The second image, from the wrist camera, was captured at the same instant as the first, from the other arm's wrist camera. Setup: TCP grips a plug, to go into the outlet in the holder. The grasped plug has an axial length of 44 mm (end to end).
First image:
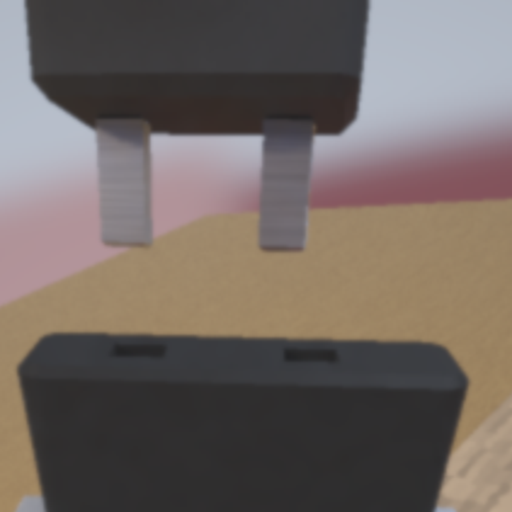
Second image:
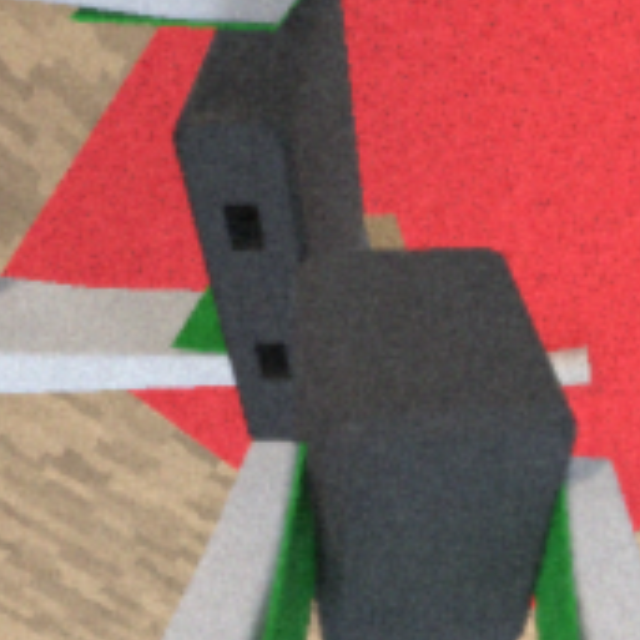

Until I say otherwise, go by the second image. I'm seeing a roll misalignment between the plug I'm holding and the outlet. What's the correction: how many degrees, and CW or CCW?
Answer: 8° CCW
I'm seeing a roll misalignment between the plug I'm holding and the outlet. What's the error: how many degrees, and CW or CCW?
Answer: 8° CW
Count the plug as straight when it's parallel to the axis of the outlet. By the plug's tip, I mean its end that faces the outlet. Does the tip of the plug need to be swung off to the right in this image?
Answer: Yes.
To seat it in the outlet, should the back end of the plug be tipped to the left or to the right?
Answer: left
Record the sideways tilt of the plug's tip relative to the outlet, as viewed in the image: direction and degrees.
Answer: Left, 13°
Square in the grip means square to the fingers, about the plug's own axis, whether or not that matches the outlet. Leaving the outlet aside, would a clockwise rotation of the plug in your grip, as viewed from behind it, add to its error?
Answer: Yes
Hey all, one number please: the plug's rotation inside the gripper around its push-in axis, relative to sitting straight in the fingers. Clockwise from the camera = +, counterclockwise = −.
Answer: 3°
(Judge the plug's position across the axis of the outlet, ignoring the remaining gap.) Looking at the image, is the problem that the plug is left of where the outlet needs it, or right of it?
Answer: It's right of it.
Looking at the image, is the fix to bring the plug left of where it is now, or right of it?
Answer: The fix is to bring it left.
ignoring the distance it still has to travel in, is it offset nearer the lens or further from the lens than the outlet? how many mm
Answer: nearer the lens, 8.4 mm
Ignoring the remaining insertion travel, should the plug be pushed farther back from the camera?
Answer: Yes.
